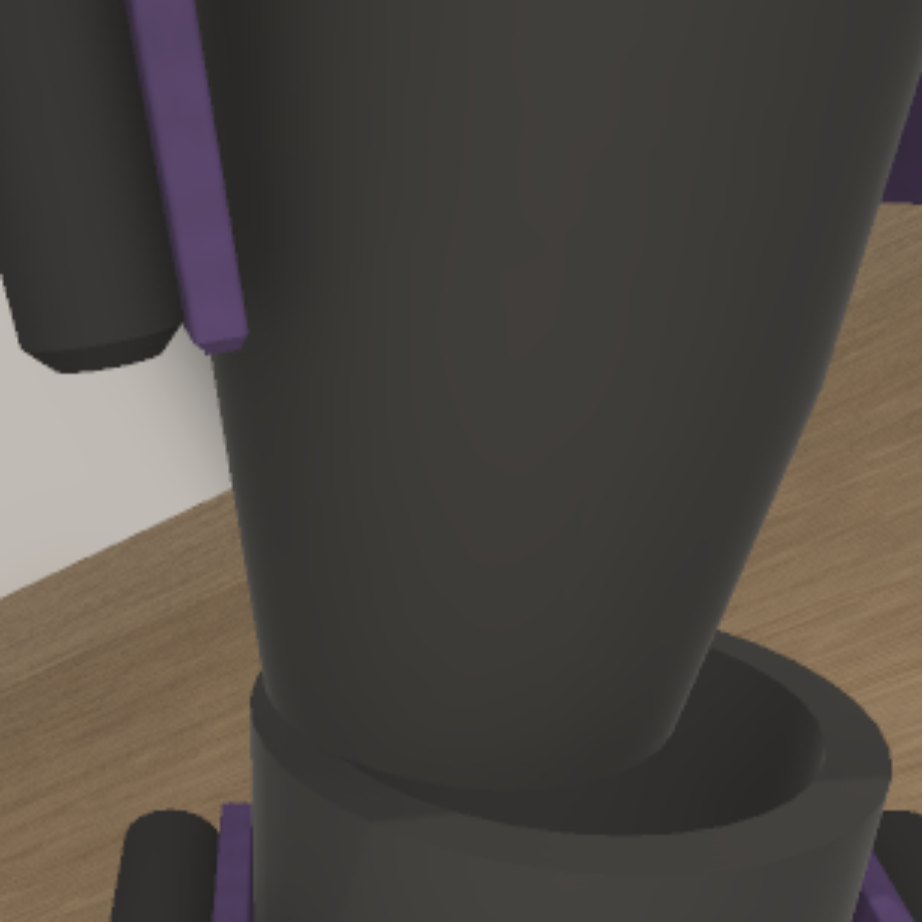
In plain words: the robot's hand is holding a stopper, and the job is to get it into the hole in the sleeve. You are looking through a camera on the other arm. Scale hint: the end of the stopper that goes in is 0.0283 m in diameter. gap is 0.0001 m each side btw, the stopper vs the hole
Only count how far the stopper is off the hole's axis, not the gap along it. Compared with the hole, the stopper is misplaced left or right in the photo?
Left

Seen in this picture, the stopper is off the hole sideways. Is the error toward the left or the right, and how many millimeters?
Toward the left, 5 mm

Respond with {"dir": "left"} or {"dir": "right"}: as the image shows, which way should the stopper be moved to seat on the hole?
{"dir": "right"}

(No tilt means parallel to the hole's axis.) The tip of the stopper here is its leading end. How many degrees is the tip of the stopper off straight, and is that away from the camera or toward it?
3°, away from the camera

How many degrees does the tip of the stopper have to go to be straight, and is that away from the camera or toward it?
3°, toward the camera

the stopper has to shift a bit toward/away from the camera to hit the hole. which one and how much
away, 2 mm

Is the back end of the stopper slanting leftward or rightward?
It slants rightward.

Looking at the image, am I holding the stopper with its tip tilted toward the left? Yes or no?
Yes

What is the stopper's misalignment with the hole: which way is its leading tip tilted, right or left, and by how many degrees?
Left, 2 degrees
